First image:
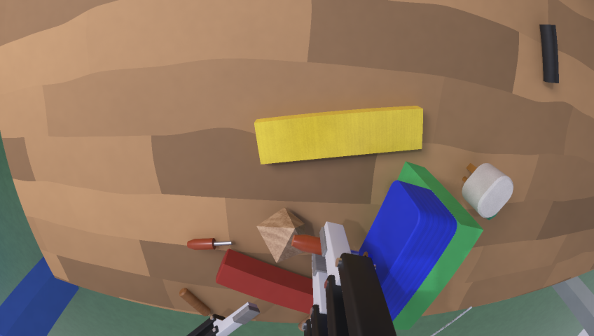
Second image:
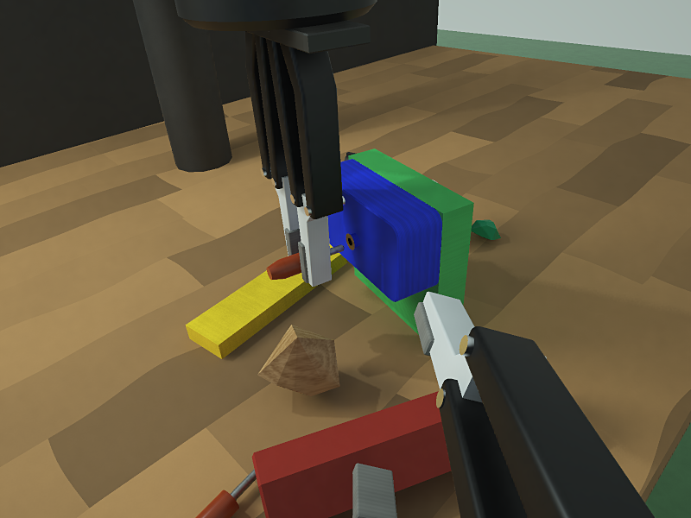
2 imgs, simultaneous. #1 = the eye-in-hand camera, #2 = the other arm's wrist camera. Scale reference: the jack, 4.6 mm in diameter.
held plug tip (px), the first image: (358, 254)
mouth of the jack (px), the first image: (364, 258)
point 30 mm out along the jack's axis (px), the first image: (321, 250)
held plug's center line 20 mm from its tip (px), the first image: (330, 248)
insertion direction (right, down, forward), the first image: [0.96, 0.26, 0.11]
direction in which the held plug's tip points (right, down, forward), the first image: [0.96, 0.26, 0.10]
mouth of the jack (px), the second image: (350, 241)
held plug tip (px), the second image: (343, 247)
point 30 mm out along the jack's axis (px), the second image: (302, 258)
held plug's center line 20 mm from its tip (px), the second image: (311, 258)
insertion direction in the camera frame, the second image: [0.86, -0.32, 0.39]
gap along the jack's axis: 4.3 mm
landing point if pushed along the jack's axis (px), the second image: (349, 245)
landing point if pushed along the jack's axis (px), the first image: (364, 255)
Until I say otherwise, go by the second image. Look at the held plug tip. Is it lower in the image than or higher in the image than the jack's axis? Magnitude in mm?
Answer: 1.6 mm lower
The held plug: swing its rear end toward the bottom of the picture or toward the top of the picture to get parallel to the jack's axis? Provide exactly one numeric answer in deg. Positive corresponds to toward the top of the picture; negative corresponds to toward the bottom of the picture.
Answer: 0
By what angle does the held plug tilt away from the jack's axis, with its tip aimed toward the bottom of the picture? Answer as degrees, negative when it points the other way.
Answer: 0
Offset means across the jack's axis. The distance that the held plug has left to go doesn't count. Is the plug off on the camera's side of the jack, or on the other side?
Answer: the other side
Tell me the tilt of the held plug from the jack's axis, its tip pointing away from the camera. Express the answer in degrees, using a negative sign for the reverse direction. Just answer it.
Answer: 0
